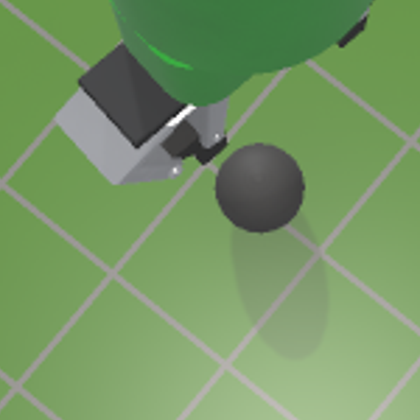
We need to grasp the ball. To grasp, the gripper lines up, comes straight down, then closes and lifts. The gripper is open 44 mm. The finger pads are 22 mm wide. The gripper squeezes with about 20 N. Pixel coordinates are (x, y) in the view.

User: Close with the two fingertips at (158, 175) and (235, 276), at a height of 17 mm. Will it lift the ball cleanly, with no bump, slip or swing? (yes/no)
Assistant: no
